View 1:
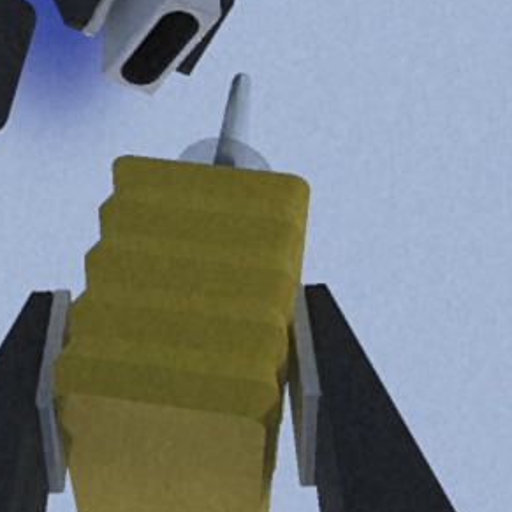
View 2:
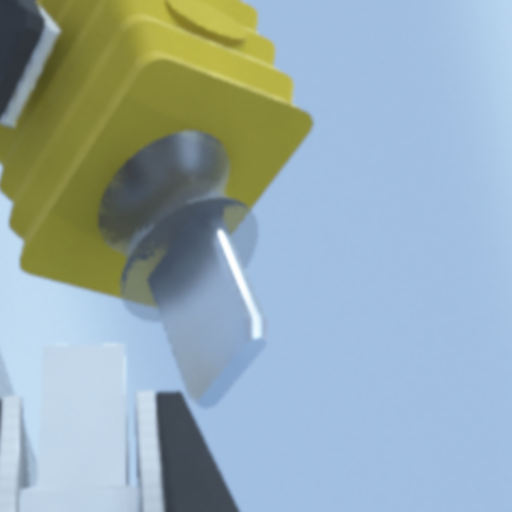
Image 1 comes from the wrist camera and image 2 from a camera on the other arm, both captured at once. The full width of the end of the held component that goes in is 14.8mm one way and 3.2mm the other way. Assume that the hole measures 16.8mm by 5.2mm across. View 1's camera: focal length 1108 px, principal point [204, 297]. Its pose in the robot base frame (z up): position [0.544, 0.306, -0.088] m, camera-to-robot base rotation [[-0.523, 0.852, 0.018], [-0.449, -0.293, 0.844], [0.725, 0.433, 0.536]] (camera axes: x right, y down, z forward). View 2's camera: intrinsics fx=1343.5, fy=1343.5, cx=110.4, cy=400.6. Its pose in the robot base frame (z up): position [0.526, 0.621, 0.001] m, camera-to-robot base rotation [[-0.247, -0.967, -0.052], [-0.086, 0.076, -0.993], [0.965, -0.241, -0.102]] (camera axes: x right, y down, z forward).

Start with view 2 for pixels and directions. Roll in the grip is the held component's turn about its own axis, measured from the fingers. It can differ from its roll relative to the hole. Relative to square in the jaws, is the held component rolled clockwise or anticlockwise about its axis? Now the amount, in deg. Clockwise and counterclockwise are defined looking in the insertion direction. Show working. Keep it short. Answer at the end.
Across its tip, its midline runs from [203, 407] to [261, 338]
Square in the fingers, that would run from [202, 407] to [261, 338]
So it's rolled about 1° clockwise
Answer: Clockwise, 1°

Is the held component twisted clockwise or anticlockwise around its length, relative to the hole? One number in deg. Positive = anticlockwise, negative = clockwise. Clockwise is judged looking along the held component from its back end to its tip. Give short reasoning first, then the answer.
Across its tip, its midline runs from [203, 407] to [261, 338]
Matched to the hole, that would run from [229, 407] to [233, 338]
So it's rolled about 32° anticlockwise
Answer: +32

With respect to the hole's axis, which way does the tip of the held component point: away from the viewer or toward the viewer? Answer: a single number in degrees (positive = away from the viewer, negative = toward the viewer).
0

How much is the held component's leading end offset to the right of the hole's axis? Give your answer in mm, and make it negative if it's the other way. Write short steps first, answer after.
Tip at [231, 373], hole at [88, 400]
Gap along the axis ≈ 1.5 mm
Pushed straight in, it lands at [232, 383]
Its miss has a component of 144.8 px to the right
Scale that way ≈ 8.54 px/mm
Offset = 144.8 / 8.54 = 17.0 mm
Answer: +17.0

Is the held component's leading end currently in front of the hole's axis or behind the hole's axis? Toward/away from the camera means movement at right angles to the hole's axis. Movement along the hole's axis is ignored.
In front

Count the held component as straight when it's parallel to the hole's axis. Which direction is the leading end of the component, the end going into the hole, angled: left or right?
right
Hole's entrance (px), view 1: [158, 49]
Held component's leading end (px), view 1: [242, 102]
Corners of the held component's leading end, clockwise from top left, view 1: [234, 72], [251, 74], [249, 131], [233, 129]
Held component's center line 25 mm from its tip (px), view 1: [217, 217]
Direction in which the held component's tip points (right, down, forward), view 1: [0.16, -0.78, 0.60]
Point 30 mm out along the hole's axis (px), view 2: [90, 224]
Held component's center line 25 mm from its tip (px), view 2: [177, 231]
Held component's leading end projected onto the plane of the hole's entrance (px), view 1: [241, 95]
